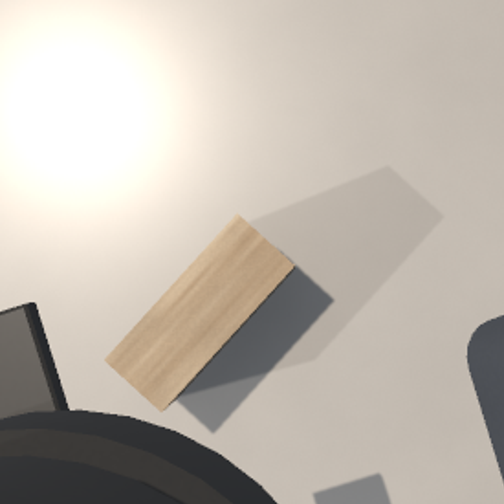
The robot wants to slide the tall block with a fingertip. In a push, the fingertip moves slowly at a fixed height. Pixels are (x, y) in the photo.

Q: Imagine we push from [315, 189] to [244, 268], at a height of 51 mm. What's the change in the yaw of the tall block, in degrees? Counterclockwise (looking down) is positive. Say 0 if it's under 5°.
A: 0
